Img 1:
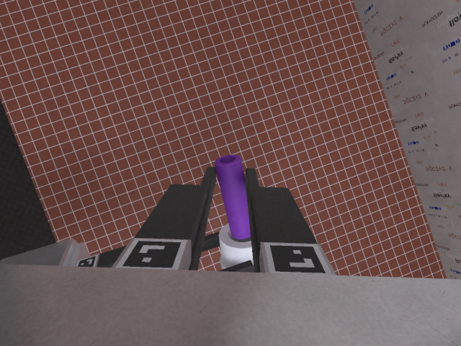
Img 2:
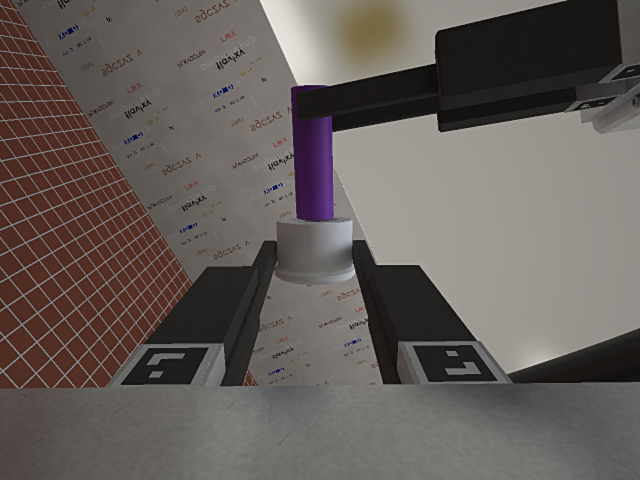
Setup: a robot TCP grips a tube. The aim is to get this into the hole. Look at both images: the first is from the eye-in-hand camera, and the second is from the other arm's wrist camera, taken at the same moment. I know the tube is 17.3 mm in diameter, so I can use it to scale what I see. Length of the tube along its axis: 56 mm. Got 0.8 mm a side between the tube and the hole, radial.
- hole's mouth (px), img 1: (243, 232)
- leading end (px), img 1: (243, 231)
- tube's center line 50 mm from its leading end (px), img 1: (229, 167)
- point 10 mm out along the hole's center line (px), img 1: (242, 220)
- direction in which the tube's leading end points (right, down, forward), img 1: [0.19, 0.89, 0.42]
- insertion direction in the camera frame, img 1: [0.08, 0.90, 0.42]
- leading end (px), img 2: (315, 216)
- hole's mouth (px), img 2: (314, 219)
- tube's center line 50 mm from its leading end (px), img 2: (311, 101)
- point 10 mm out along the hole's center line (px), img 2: (314, 197)
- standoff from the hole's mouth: 1.3 mm
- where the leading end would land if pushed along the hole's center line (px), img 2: (315, 219)
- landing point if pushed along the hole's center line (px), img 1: (243, 233)
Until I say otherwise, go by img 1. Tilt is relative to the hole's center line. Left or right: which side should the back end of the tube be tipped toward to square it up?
Right
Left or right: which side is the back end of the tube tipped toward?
Left
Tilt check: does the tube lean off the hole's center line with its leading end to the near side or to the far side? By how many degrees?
far side, 0.4 degrees
